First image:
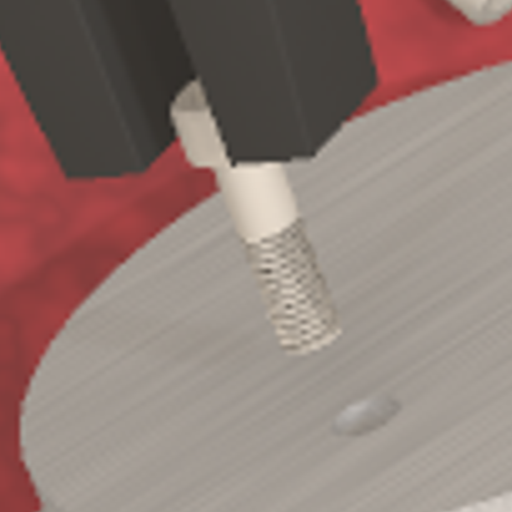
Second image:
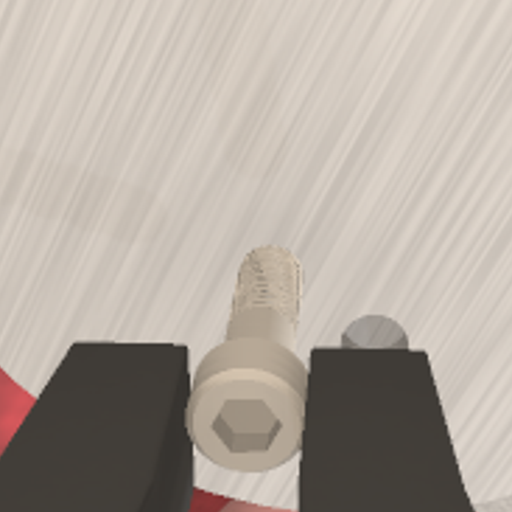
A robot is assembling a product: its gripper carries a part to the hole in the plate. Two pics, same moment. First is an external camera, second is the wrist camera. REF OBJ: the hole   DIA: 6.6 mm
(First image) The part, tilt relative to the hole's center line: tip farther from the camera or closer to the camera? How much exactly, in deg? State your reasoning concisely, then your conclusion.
Tip at [312, 337]
10 mm back along its center line: [275, 241]
If it were straight, that would be at [275, 241]
The difference has a component of 0.0 px closer to the camera
At about 4.45 px/mm, that's 0.0 / 4.45 = 0.0 mm
Its back end leans asin(0.0 / 10) = 0° that way
So: 0°
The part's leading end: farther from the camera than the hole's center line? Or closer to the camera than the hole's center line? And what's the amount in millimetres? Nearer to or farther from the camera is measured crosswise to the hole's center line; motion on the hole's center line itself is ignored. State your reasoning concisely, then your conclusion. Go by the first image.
The first image: tip at [312, 337], hole at [365, 416]
The second image: tip at [271, 273], hole at [374, 344]
Let g be the gap along the axis, d the offset away from the first image's camera, and s the offset to the right in the first image
s ≈ -2.0 mm
In the first image it looks 8.4 mm out along the axis: 0.9 g + 0.43 d = 8.4
In the second image it looks -6.4 mm out along the axis: 0.49 g - 0.69 d - 0.53 s = -6.4
Solving: g = 3.1 mm, d = 13.0 mm
So: Farther, 13.0 mm
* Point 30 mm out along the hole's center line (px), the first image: [253, 119]
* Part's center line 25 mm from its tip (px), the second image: [247, 421]
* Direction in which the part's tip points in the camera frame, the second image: [0.01, -0.49, 0.87]
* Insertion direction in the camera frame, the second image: [0.01, -0.49, 0.87]
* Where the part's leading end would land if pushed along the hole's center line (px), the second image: [273, 258]
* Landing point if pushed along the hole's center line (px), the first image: [323, 367]
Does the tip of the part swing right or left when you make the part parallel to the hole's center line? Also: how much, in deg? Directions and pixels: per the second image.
0°
